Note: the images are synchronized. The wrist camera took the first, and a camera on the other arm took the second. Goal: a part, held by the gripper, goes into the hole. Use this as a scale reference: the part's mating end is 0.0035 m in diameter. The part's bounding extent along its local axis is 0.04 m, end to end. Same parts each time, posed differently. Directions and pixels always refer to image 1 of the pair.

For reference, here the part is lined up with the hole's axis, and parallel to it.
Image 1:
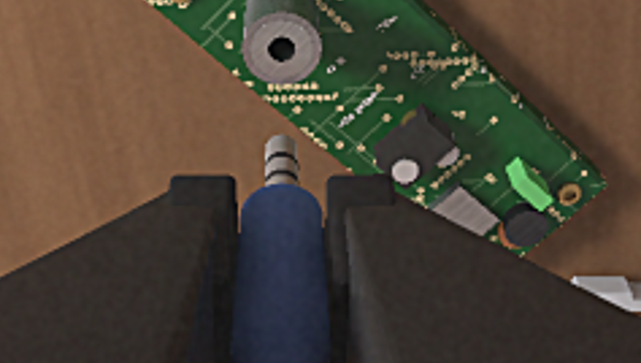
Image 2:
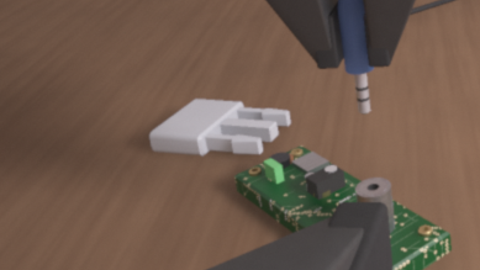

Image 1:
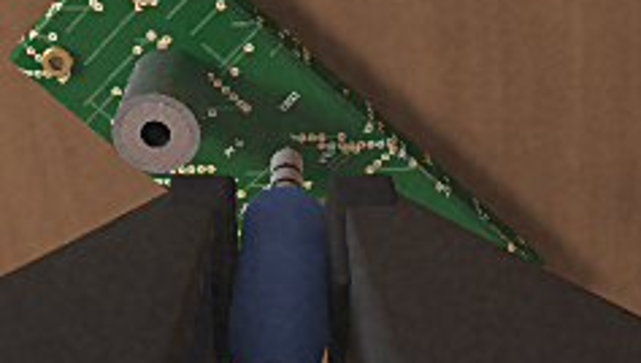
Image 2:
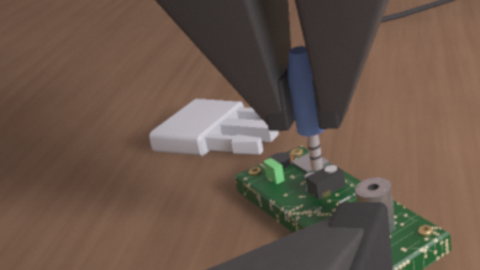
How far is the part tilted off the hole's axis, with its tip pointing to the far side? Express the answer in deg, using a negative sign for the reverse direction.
4

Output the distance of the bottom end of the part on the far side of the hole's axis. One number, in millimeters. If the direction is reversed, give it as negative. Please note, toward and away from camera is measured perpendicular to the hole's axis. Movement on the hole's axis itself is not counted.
-3.5

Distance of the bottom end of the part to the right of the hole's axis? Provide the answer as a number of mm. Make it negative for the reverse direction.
15.6

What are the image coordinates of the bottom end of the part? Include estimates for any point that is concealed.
(287, 161)

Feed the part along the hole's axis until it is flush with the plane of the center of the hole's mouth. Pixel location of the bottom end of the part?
(287, 128)
